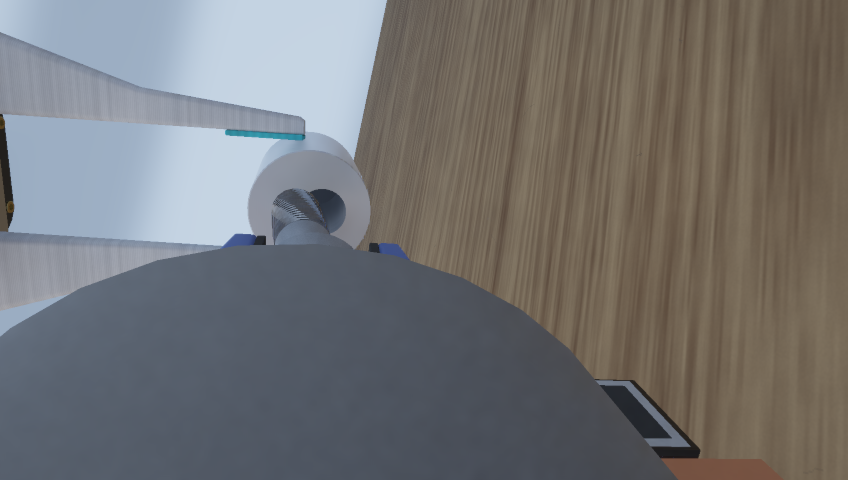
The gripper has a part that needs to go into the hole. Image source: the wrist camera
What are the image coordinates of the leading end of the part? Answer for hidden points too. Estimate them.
(295, 210)

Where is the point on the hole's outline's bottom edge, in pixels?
(323, 234)

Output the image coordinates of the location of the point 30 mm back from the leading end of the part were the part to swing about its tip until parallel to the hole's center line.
(294, 236)

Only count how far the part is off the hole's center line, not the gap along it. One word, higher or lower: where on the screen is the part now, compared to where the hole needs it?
higher

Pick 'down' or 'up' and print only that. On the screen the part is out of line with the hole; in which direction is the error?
up

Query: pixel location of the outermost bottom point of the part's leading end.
(296, 231)

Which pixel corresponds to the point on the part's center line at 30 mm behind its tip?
(301, 236)

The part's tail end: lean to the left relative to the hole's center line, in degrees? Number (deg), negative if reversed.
-4

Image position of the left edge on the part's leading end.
(273, 212)

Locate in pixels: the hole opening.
(322, 212)

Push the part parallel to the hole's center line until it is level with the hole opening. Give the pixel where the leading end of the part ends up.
(295, 207)

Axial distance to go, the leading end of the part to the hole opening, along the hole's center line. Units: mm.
Unclear from nearly end-on: roughly 0 to 16 mm. A look from the side would settle it.
